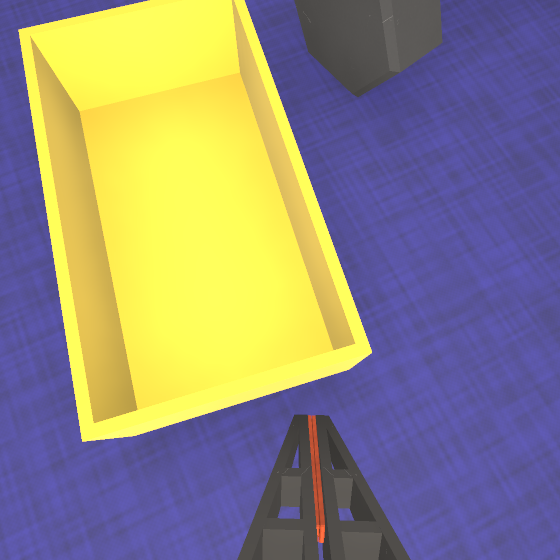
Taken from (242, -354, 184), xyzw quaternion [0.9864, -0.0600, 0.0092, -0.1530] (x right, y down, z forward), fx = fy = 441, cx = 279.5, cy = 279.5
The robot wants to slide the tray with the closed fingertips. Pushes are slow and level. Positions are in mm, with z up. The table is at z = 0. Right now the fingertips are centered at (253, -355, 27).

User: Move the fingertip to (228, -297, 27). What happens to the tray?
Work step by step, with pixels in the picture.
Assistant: The push goes from (311, 422) to (224, 267).
In the picture, it goes mostly up.
The center of mass is at (190, 210). Projected to the push's height, it's at (185, 199).
The push's line passes through the center of mass.
Pushing up, through the center of mass, slides it with almost no turn.
Answer: It slides along with almost no turn.

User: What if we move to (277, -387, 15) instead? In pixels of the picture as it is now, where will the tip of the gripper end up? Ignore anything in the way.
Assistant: (391, 507)

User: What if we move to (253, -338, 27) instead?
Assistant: (303, 368)

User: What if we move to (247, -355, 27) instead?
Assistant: (293, 424)
